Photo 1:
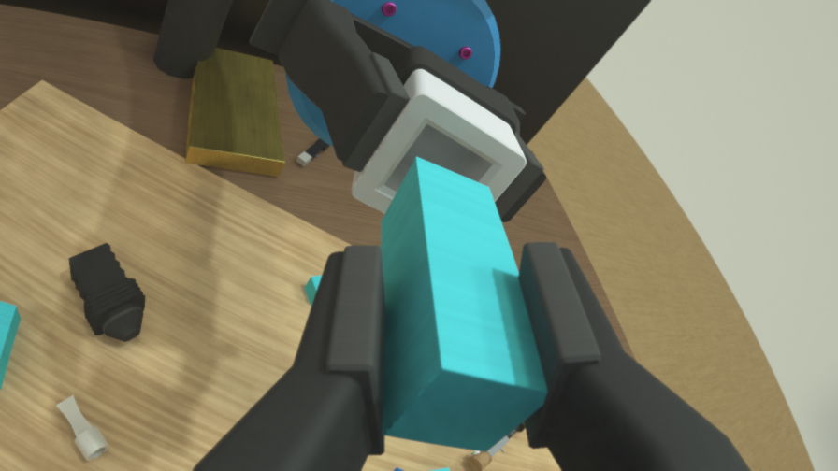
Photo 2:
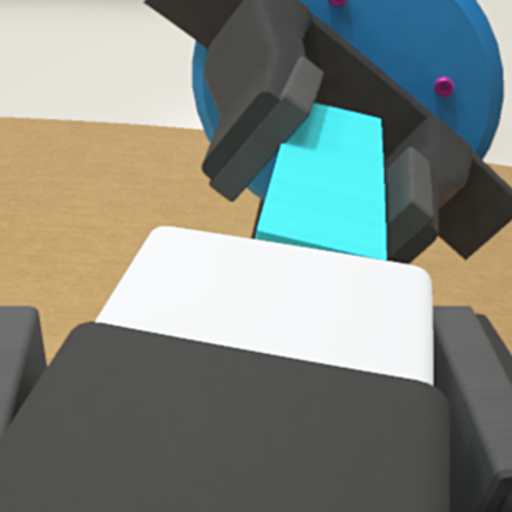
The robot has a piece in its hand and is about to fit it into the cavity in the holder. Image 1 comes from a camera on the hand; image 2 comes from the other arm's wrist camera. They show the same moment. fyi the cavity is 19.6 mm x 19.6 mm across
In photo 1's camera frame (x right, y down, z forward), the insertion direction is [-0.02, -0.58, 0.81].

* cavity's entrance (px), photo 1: (438, 177)
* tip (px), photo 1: (434, 203)
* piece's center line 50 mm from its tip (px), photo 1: (465, 401)
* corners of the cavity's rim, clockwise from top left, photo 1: (427, 126), (493, 167), (447, 223), (383, 188)
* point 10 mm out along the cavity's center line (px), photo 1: (440, 198)
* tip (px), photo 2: (307, 296)
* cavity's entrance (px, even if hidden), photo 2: (277, 356)
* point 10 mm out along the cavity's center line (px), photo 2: (290, 309)
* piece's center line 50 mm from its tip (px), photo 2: (327, 153)
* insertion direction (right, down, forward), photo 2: [-0.28, 0.56, -0.78]
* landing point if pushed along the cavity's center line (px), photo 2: (292, 359)
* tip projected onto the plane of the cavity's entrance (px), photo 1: (431, 174)
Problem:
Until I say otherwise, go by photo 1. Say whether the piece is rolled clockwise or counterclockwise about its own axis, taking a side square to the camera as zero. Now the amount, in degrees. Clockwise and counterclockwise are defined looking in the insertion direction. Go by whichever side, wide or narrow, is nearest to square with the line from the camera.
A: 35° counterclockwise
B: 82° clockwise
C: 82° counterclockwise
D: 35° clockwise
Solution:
D
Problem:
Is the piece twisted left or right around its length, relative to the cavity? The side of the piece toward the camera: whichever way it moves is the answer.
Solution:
left
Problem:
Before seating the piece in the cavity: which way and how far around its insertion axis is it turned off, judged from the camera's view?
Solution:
counterclockwise 7°
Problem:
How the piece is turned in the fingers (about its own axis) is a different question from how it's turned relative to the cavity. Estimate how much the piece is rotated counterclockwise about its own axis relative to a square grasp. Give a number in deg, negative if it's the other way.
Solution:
-27
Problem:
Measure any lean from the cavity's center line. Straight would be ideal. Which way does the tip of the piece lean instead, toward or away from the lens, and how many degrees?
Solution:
Toward the lens, 2°
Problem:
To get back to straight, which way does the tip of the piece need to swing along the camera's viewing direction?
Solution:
Away from the camera
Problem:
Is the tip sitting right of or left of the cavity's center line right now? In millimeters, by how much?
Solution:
left, 2 mm
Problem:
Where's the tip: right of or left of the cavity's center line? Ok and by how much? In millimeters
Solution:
left, 2 mm
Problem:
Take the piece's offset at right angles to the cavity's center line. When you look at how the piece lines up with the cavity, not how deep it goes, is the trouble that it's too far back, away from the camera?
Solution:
No
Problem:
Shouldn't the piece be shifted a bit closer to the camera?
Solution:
No
